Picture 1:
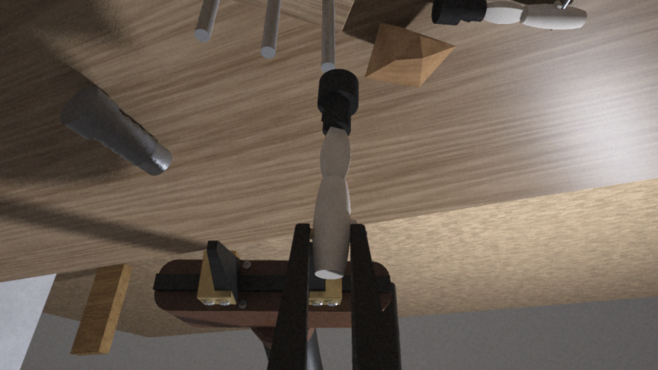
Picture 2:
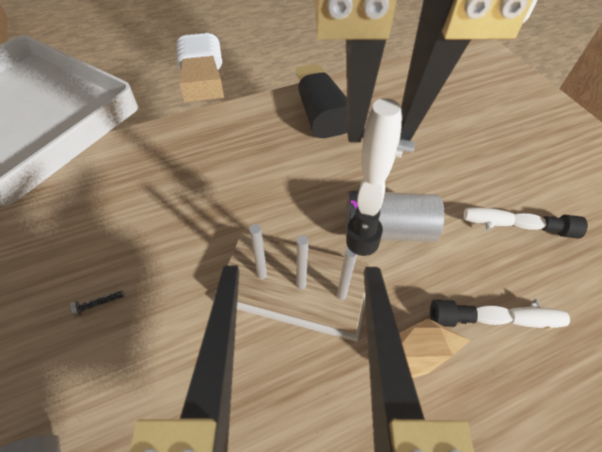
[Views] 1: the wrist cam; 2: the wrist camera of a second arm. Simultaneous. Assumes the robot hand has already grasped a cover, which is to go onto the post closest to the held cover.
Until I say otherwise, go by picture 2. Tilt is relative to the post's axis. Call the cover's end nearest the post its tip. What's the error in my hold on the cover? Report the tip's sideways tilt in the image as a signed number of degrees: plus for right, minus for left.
2.6°
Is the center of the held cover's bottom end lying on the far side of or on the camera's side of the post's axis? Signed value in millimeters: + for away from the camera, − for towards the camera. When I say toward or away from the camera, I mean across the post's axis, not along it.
1.4
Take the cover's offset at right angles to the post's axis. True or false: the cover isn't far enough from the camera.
False
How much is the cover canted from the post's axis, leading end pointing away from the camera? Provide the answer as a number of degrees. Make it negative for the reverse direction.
0.9
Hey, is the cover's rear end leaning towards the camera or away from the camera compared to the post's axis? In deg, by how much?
Towards, 0.9°
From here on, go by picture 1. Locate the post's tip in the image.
(328, 68)
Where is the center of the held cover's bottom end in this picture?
(338, 83)
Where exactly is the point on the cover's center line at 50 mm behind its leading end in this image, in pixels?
(333, 189)
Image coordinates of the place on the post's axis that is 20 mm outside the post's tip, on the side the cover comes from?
(328, 103)
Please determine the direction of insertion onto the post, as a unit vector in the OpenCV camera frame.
[0.00, -0.85, 0.52]
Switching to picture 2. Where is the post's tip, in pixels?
(351, 251)
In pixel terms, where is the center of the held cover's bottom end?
(362, 241)
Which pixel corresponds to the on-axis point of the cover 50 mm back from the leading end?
(375, 171)
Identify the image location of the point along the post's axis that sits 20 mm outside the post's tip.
(356, 229)
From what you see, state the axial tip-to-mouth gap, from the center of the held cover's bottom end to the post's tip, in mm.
9.1 mm
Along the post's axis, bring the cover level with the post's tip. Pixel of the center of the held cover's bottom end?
(360, 251)
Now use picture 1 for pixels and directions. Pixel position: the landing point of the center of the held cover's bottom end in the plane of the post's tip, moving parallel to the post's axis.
(338, 68)
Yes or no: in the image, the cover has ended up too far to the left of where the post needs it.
No
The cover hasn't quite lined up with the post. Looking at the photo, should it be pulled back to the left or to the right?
It should be pulled back to the left.
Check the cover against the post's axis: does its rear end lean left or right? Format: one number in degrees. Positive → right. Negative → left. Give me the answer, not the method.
-2.8
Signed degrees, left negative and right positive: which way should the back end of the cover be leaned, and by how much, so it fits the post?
+2.8°
